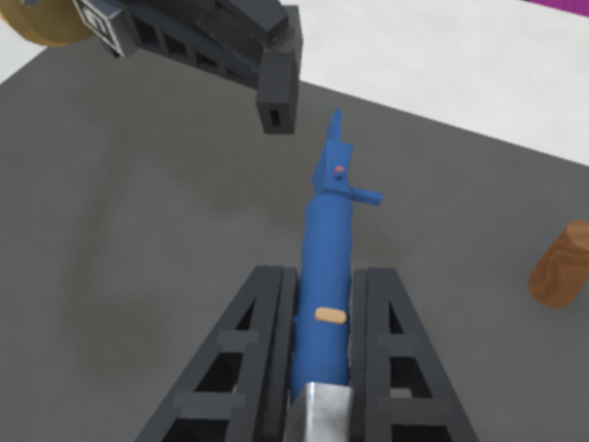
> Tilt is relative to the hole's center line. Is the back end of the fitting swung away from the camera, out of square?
No
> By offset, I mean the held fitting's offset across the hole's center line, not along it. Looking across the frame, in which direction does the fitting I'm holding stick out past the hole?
To the right.
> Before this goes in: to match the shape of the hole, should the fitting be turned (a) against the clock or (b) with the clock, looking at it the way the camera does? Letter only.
a
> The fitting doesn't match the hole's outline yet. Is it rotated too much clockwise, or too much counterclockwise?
It's rotated too much clockwise.
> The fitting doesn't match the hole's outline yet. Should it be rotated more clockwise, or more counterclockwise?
It should be rotated more counterclockwise.
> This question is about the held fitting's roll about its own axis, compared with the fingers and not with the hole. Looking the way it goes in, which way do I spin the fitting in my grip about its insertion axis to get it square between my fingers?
Counterclockwise
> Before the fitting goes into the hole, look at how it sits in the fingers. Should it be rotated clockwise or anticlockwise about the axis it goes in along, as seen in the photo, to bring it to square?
It should be rotated anticlockwise.
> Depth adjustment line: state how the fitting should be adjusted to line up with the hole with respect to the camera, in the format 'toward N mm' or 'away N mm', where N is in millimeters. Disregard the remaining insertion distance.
away 3 mm
